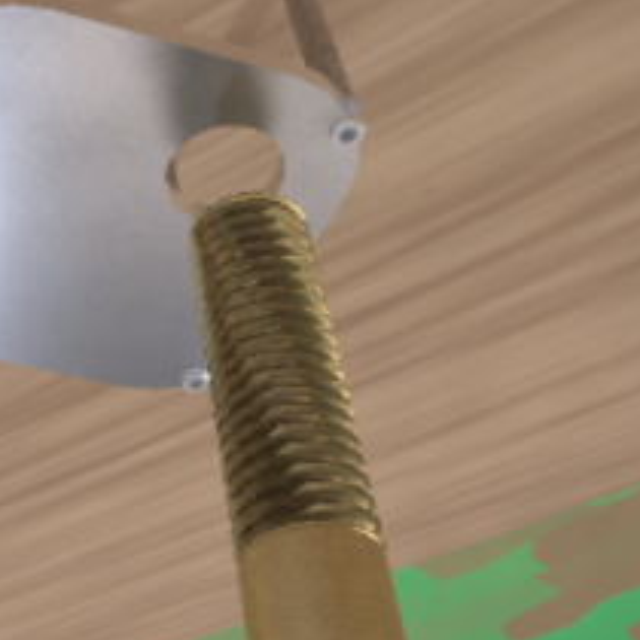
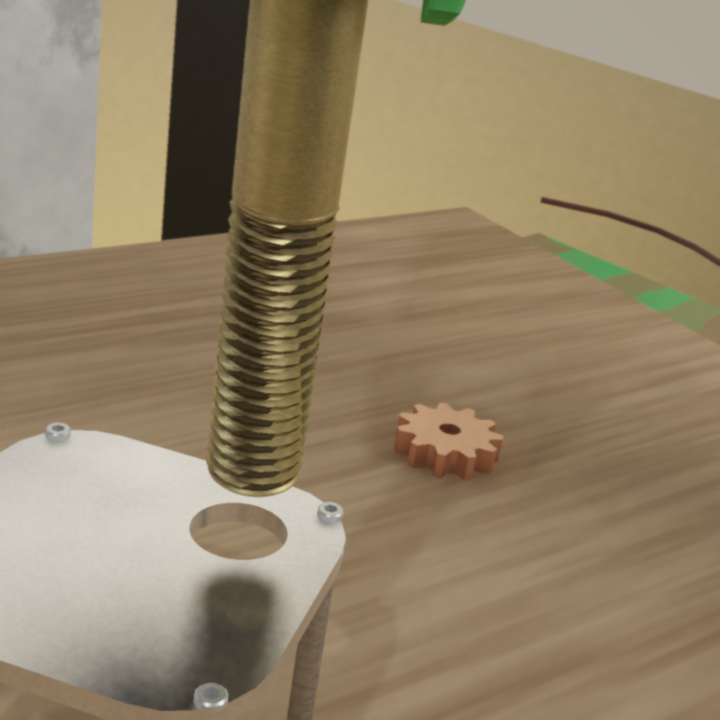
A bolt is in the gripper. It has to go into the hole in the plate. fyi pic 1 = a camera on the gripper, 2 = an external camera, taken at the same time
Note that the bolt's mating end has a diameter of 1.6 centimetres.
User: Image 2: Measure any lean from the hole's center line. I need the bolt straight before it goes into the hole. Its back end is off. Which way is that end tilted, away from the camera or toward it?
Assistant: Toward the camera.

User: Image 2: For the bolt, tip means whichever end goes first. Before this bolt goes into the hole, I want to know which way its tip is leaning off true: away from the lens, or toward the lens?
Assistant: Away from the lens

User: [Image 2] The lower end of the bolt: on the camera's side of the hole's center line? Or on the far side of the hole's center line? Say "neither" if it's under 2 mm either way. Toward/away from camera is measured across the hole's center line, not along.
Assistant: neither

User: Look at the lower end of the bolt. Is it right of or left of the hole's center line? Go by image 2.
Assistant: Right

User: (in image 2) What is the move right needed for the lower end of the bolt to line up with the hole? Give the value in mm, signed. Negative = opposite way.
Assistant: -1.4
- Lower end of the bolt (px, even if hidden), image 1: (247, 231)
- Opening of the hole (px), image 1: (224, 175)
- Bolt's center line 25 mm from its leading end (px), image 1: (275, 380)
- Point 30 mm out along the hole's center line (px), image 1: (256, 326)
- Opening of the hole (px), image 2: (238, 530)
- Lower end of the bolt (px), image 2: (253, 470)
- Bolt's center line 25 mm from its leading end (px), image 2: (268, 341)
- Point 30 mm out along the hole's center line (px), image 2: (255, 375)
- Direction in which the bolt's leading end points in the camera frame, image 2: [-0.14, 0.85, 0.52]
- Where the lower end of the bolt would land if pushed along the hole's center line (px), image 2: (246, 530)
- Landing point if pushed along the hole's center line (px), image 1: (234, 175)

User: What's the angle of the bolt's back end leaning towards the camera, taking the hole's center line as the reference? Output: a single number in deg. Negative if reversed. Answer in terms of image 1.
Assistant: -5

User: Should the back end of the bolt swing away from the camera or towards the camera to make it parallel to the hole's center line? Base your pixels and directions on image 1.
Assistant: Towards
